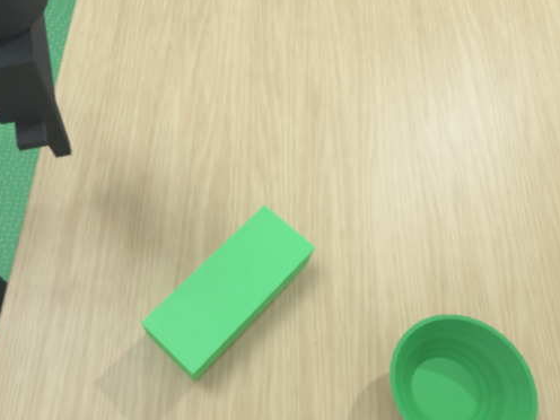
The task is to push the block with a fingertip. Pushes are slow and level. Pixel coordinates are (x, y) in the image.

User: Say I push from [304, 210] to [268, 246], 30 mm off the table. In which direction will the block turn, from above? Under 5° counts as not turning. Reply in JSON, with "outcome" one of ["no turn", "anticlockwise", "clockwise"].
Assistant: {"outcome": "no turn"}
